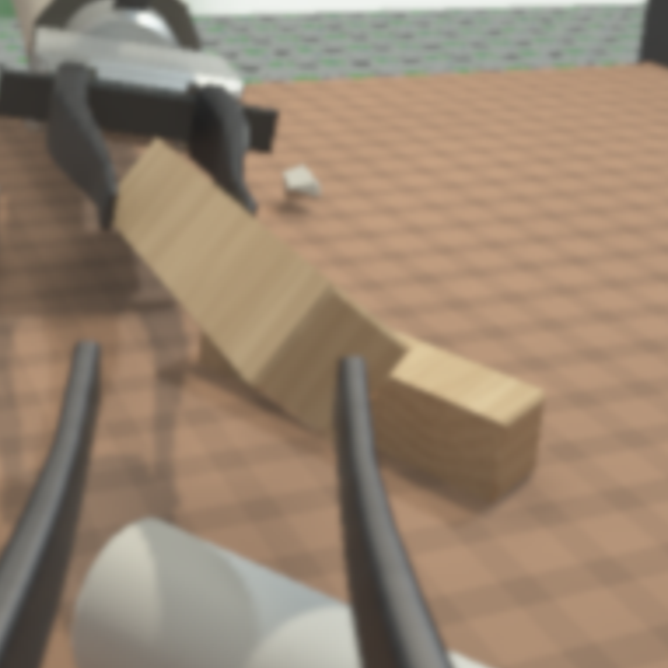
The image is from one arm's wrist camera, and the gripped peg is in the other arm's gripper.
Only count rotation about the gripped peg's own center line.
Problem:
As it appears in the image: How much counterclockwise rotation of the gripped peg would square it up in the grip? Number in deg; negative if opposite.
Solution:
32
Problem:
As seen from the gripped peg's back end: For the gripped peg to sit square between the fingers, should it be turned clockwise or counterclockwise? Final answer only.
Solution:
clockwise
